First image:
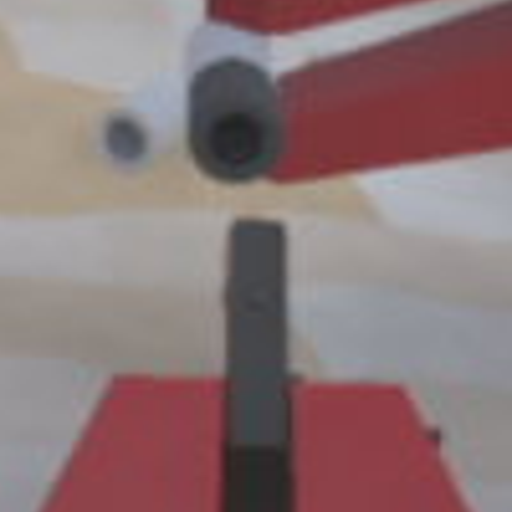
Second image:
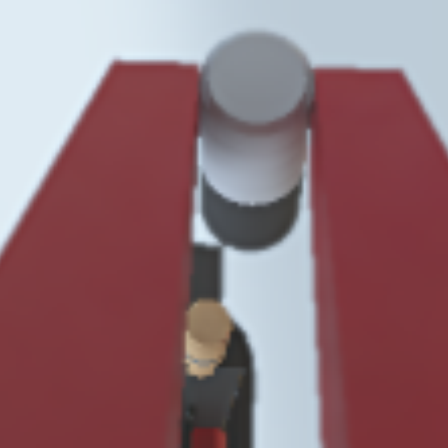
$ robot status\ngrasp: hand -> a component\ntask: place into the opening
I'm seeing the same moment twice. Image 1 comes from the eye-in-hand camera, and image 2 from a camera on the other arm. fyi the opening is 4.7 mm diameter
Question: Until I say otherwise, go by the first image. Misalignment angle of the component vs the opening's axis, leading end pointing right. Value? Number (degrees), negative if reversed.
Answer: 2
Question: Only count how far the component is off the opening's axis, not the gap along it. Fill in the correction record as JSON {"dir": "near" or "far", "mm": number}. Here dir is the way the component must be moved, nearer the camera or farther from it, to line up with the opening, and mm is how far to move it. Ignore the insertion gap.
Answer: {"dir": "far", "mm": 3.1}
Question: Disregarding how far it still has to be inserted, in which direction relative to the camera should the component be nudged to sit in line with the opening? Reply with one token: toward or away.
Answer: away
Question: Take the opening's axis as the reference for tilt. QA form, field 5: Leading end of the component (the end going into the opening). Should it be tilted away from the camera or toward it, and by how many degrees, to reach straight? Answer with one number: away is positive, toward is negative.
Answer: -4°
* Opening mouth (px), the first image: (236, 141)
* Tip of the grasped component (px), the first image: (256, 239)
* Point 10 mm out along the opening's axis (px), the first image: (240, 184)
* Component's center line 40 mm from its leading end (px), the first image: (254, 468)
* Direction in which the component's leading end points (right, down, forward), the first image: [0.04, -0.35, 0.94]
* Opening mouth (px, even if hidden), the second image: (249, 206)
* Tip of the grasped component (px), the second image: (208, 322)
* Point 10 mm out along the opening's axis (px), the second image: (247, 249)
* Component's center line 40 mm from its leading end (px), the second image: (185, 415)
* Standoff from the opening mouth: 29.3 mm
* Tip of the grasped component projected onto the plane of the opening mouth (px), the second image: (209, 208)
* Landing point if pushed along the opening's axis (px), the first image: (241, 103)
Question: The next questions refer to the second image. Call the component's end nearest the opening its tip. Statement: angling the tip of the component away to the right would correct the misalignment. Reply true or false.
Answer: false
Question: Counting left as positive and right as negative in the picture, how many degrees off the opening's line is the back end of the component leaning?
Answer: 4°
